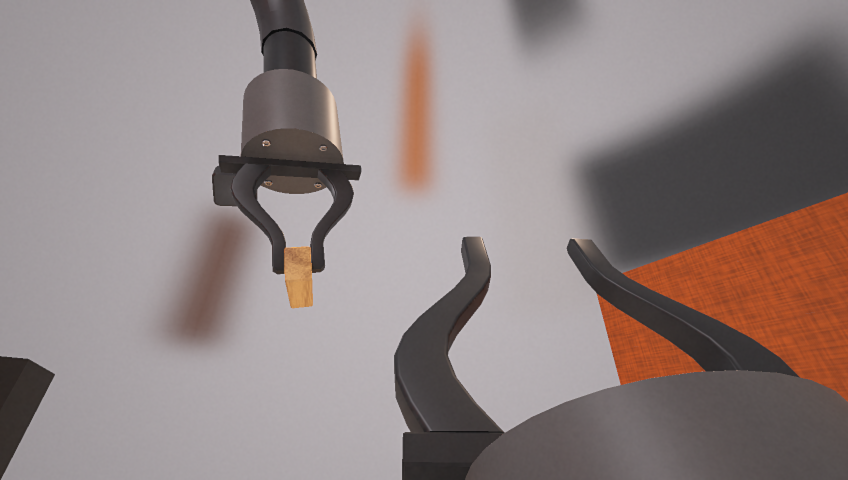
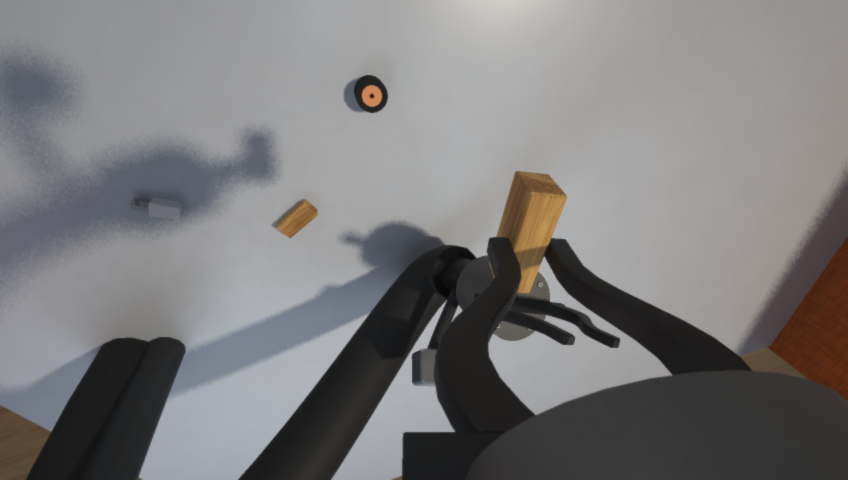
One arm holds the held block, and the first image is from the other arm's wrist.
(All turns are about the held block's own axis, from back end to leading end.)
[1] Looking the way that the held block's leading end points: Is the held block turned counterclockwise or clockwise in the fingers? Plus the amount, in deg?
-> 5 degrees clockwise
